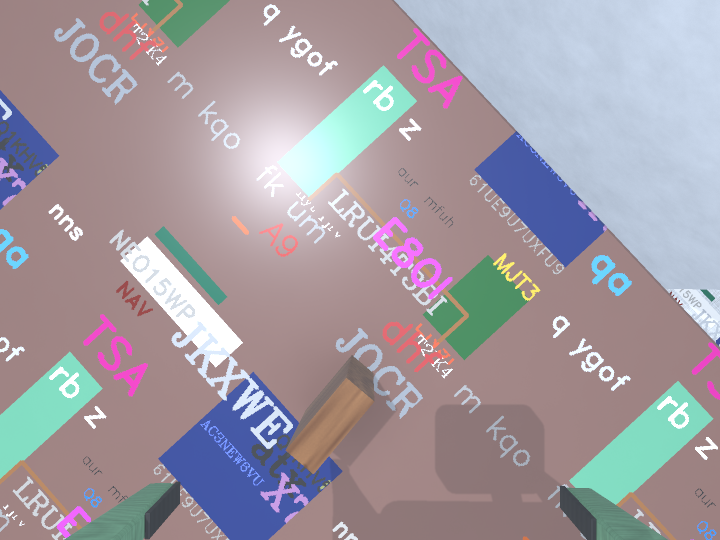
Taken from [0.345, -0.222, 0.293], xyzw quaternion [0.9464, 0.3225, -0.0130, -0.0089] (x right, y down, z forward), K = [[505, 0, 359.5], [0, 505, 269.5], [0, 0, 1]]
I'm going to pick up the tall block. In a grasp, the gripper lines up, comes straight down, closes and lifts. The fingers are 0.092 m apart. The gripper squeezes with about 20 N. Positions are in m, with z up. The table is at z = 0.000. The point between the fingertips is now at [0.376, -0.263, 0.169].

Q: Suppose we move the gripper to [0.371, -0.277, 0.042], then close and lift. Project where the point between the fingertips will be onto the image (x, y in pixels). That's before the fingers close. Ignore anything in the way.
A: [343, 401]

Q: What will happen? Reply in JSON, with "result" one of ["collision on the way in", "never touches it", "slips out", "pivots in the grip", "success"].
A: {"result": "success"}

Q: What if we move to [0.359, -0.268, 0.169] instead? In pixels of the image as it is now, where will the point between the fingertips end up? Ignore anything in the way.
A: [299, 464]

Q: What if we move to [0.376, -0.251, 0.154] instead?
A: [396, 435]

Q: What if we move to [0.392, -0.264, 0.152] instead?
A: [411, 505]

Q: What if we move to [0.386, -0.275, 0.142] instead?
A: [368, 509]

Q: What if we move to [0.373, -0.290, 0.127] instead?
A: [309, 500]

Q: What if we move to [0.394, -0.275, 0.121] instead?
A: [388, 495]

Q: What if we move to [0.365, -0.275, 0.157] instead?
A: [307, 484]
